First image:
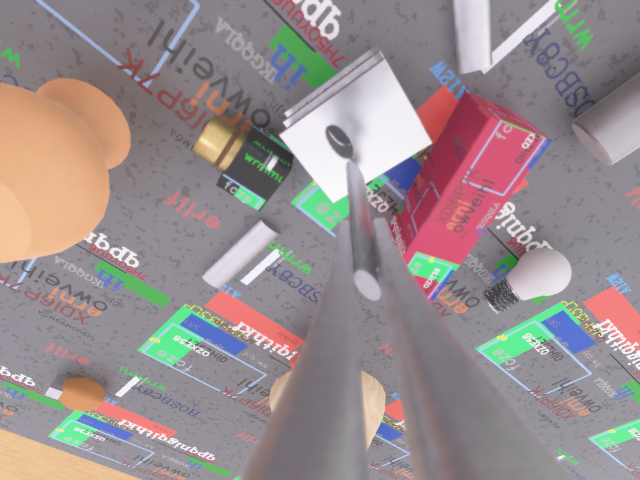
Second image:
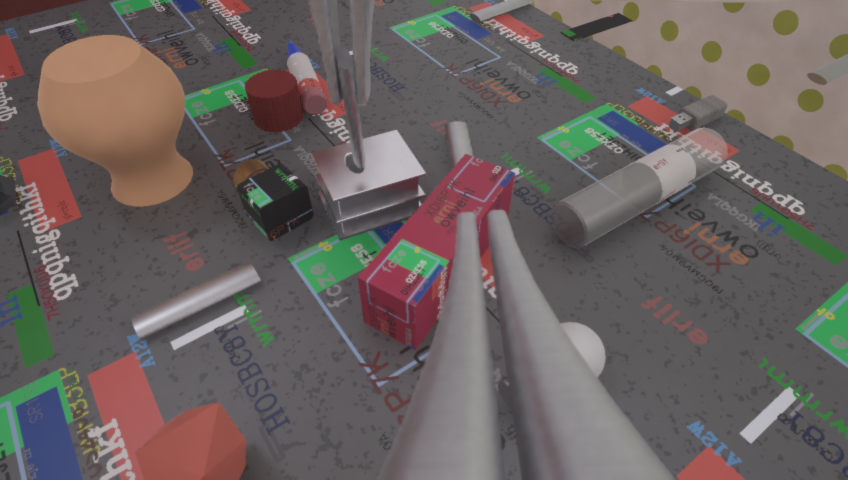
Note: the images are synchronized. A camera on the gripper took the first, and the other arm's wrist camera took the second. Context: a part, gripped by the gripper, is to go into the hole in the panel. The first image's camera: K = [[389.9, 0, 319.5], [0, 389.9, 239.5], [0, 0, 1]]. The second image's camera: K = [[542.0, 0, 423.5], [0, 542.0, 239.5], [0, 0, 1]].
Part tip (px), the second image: (358, 157)
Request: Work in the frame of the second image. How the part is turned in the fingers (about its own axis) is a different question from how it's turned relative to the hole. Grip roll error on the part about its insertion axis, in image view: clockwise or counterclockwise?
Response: counterclockwise
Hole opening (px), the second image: (354, 162)
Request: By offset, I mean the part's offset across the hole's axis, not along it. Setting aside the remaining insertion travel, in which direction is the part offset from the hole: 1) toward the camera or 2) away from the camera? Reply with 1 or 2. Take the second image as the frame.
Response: 1
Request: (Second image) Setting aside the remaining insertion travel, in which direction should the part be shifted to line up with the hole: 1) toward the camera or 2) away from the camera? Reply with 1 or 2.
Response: 2
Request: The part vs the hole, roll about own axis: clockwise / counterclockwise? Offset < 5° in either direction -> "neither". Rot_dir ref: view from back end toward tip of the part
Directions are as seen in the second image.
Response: Clockwise
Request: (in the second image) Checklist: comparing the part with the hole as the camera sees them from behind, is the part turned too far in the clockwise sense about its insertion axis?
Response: Yes
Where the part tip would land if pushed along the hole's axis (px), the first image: (353, 163)
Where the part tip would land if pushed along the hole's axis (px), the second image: (360, 175)
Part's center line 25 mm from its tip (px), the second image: (353, 120)
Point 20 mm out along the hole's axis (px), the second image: (350, 132)
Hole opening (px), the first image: (340, 143)
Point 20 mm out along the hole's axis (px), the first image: (341, 163)
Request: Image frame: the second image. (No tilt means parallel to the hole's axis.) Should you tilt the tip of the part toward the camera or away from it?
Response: toward
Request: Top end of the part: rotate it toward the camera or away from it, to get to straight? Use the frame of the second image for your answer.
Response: Away
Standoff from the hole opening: 12.1 mm
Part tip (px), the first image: (355, 175)
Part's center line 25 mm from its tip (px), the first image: (359, 213)
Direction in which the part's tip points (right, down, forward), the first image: [0.01, -0.67, 0.74]
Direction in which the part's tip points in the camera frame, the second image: [0.01, 0.57, 0.82]
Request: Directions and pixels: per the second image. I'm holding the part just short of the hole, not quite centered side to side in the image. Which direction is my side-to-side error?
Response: Rightward.
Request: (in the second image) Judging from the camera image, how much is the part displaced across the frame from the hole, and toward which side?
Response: 2.7 mm toward the right
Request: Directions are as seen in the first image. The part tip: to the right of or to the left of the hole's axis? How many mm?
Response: Right, 5.1 mm
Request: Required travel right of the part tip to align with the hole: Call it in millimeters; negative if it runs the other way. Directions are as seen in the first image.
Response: -5.1
